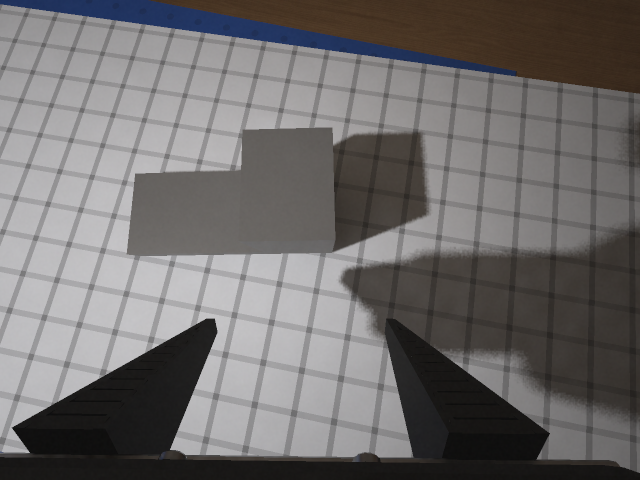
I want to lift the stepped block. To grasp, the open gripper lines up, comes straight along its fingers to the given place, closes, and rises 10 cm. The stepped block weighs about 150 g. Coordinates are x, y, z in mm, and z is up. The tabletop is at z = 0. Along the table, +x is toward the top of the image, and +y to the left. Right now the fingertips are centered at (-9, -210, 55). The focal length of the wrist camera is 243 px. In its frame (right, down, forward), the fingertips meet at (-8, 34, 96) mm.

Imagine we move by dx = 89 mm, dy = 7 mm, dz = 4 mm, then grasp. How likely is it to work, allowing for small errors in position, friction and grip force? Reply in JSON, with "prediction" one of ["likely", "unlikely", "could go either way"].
{"prediction": "unlikely"}

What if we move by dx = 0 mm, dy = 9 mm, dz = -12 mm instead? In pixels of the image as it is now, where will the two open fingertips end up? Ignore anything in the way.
(207, 320) and (357, 320)

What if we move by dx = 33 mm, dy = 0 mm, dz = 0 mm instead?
(221, 244) and (382, 243)
